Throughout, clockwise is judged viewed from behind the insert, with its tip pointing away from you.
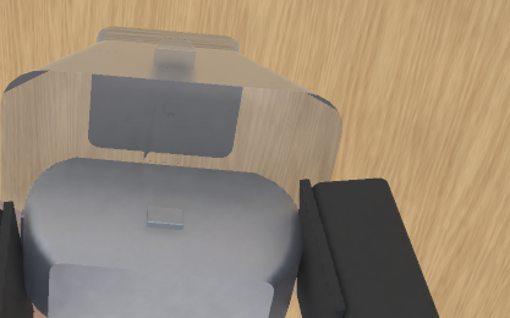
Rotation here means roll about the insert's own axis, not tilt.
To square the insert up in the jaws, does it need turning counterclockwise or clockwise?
counterclockwise
